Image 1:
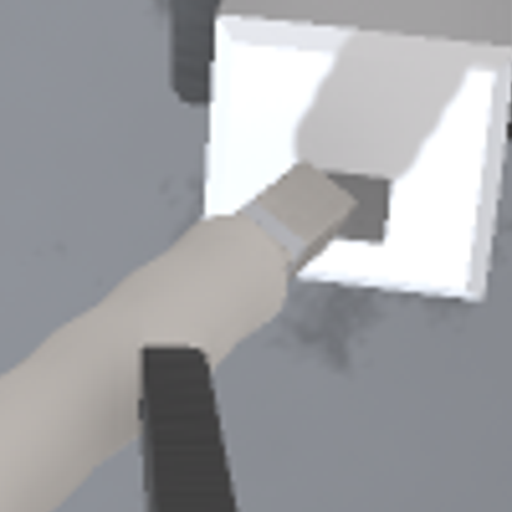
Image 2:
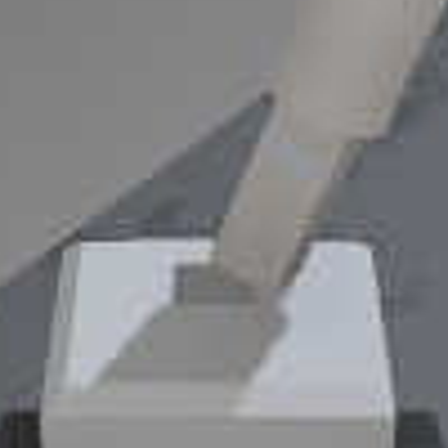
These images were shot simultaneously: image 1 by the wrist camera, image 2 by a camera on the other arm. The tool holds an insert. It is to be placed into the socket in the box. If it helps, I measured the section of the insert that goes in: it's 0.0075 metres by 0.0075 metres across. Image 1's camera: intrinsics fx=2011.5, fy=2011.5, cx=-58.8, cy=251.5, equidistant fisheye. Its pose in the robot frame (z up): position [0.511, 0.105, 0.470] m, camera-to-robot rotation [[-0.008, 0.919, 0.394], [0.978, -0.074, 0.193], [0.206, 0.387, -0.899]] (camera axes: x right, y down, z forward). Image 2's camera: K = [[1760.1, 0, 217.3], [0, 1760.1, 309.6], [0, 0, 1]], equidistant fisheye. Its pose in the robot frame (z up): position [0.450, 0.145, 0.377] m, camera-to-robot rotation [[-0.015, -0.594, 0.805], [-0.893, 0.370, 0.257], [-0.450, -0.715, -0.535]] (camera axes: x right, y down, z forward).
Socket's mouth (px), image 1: [352, 208]
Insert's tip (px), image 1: [315, 203]
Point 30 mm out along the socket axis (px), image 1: [327, 344]
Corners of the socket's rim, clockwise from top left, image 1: [320, 171], [392, 179], [384, 245], [313, 236]
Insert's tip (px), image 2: [254, 266]
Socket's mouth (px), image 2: [213, 282]
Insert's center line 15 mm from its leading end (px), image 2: [313, 134]
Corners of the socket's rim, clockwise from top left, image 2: [174, 261], [252, 261], [253, 303], [172, 303]
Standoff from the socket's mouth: 2.6 mm
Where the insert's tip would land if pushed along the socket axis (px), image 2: [253, 288]
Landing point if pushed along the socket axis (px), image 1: [317, 193]

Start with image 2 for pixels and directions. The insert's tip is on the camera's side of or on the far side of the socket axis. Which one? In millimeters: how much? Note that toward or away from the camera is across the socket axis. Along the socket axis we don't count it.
1.2 mm to the camera's side

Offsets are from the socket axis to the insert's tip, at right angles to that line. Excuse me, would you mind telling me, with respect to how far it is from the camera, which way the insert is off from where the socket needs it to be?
Too near the camera

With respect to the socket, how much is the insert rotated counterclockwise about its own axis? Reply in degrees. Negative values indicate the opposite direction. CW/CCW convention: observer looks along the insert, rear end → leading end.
-25

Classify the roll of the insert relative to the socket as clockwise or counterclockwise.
Clockwise

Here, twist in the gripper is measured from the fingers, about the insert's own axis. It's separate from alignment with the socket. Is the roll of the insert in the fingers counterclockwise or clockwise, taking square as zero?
Clockwise

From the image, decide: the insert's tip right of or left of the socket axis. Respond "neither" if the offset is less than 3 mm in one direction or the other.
Right

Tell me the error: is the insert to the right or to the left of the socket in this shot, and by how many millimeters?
To the right, 3.9 millimeters

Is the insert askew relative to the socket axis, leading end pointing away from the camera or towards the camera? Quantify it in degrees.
1° towards

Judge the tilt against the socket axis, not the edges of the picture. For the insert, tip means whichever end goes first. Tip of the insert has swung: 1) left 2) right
1
